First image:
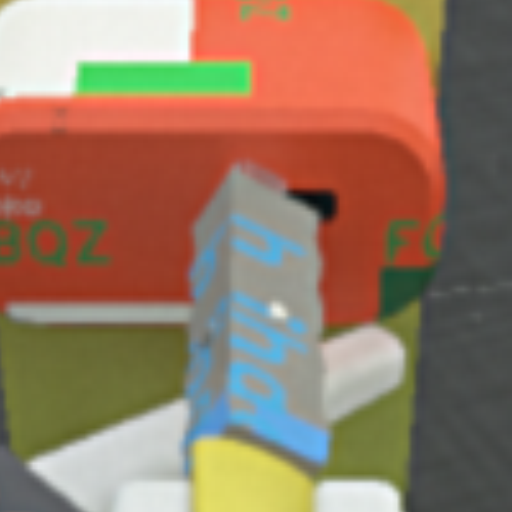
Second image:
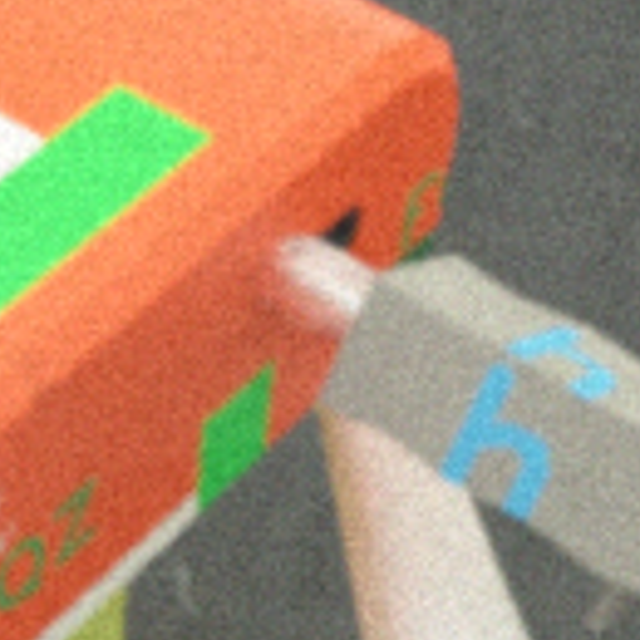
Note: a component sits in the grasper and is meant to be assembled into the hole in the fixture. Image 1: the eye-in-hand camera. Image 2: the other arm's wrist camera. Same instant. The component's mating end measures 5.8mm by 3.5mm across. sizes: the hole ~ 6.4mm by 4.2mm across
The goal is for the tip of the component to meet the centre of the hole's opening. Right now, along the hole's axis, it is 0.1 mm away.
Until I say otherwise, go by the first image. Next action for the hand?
Roll the component 31 degrees counterclockwise, as seen from its back end. Move the component 5.2 mm right and 3.1 mm away from the camera. Then guide it straight in.

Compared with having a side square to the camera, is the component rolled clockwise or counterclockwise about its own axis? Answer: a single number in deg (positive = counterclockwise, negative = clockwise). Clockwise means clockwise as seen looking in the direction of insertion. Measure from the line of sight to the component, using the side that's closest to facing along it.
-31
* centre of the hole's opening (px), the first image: (307, 206)
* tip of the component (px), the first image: (255, 181)
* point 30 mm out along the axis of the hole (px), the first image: (314, 386)
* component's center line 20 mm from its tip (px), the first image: (255, 295)
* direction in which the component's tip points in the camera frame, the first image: [0.00, -0.68, 0.73]
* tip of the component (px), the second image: (277, 264)
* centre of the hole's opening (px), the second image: (327, 249)
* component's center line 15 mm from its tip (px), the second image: (507, 396)
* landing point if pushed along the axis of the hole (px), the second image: (275, 262)
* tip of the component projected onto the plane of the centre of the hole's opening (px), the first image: (255, 180)
